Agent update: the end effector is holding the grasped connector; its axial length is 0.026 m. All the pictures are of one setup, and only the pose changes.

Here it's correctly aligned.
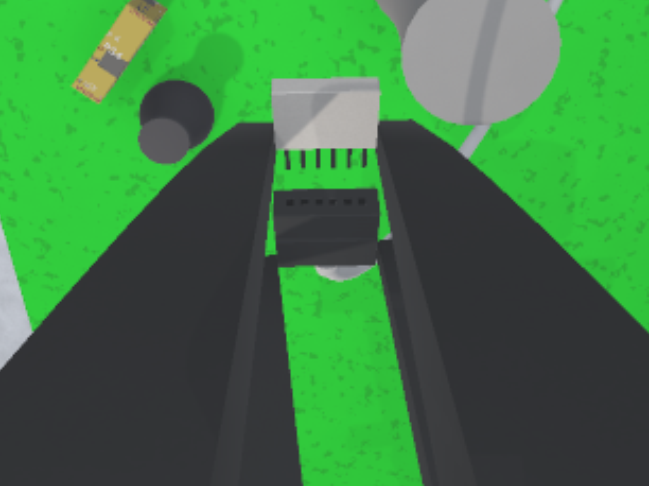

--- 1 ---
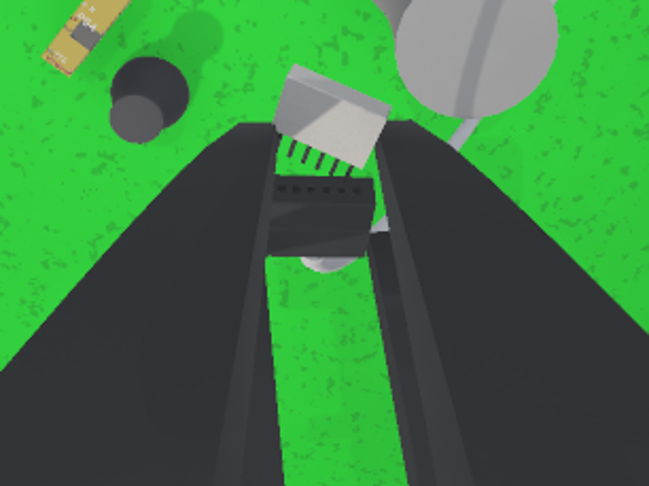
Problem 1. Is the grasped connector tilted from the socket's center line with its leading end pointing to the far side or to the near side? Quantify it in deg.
2° to the far side
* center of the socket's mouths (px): (319, 189)
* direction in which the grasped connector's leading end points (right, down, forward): [-0.25, 0.64, 0.73]

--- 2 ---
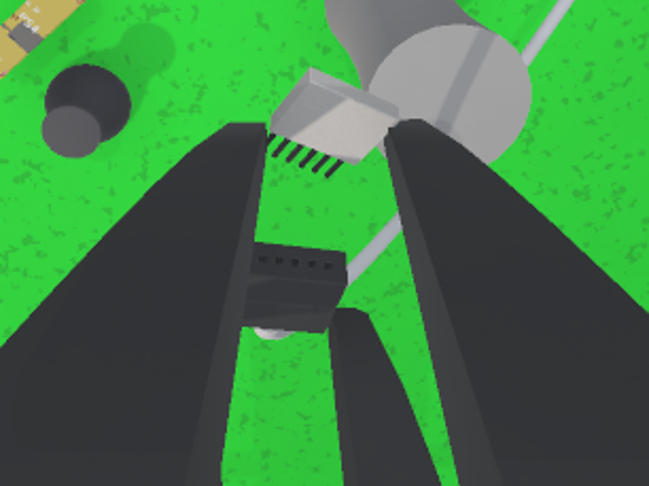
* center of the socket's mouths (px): (287, 261)
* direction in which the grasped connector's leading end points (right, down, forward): [-0.52, 0.60, 0.61]

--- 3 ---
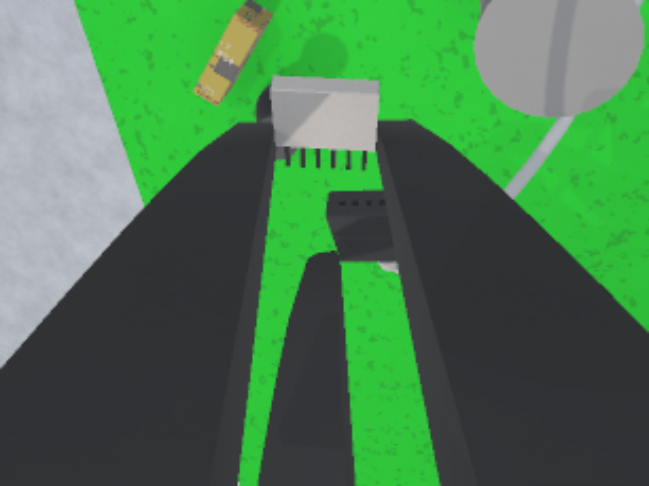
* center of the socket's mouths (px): (374, 202)
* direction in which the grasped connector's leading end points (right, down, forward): [0.01, 0.70, 0.71]

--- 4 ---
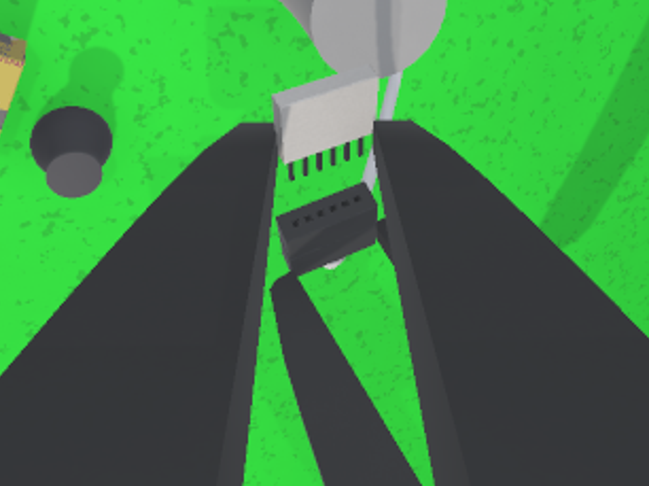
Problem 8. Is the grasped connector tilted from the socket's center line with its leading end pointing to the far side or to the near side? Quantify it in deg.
8° to the near side
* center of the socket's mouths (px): (326, 210)
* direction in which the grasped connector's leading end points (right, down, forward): [0.01, 0.70, 0.71]

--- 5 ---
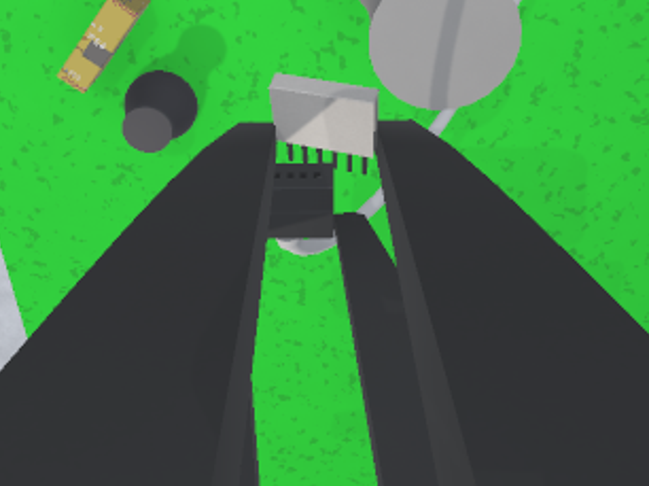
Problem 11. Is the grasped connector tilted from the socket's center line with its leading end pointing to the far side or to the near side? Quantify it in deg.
2° to the far side
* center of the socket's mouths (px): (283, 175)
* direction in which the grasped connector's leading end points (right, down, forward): [0.04, 0.67, 0.74]
